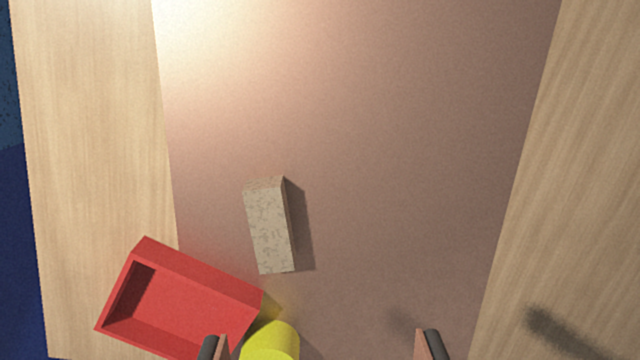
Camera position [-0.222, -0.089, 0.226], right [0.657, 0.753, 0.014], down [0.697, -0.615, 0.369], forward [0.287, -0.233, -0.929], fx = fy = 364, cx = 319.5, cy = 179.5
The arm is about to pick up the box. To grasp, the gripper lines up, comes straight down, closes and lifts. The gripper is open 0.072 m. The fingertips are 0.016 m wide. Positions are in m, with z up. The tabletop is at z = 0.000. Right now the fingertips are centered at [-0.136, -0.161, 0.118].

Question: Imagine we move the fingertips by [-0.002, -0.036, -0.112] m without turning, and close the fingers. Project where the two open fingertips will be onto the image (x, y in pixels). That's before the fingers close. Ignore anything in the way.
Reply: [226, 243] and [329, 241]

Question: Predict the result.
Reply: It's held firmly, and lifts cleanly.

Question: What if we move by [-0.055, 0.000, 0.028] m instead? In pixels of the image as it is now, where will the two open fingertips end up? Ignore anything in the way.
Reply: [60, 315] and [322, 308]

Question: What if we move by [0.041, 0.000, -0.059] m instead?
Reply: [304, 306] and [430, 303]

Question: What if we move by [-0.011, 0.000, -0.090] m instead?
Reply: [248, 220] and [366, 217]
